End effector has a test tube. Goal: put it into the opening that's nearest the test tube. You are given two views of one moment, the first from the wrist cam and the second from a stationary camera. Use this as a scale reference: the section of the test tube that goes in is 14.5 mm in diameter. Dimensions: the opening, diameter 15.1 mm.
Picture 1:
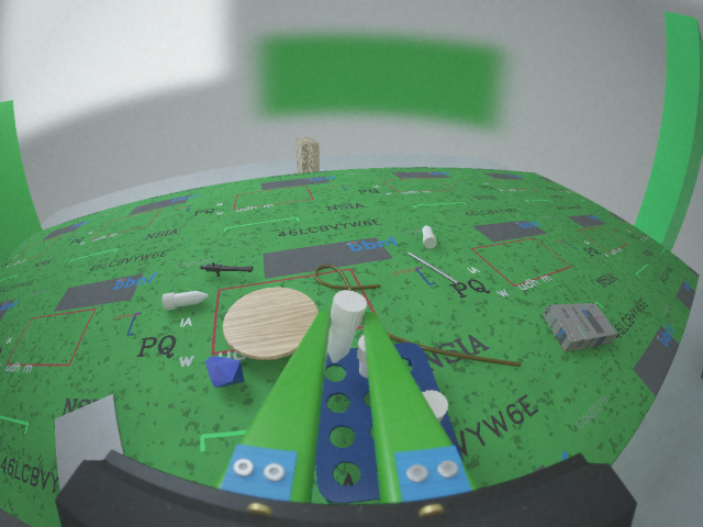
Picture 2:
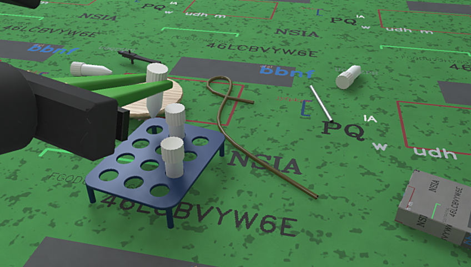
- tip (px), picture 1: (334, 360)
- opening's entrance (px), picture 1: (335, 372)
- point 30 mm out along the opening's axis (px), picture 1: (334, 345)
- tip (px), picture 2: (152, 117)
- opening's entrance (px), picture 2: (154, 129)
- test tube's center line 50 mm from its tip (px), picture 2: (157, 70)
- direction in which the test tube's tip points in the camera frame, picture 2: [-0.19, 0.78, 0.59]
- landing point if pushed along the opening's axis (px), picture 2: (154, 129)
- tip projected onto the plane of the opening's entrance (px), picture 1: (334, 372)
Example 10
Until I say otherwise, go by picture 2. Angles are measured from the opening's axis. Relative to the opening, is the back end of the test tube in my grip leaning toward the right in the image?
Yes
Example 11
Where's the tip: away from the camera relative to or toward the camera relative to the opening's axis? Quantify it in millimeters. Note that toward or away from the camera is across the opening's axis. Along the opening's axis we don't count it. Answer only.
away, 0.1 mm
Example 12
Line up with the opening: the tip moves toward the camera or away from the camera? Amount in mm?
toward, 0.1 mm
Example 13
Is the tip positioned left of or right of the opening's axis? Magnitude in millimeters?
left, 0.2 mm
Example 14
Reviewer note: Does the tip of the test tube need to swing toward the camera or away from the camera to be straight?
The tip needs to swing 5° toward the camera.
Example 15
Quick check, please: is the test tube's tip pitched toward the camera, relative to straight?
No
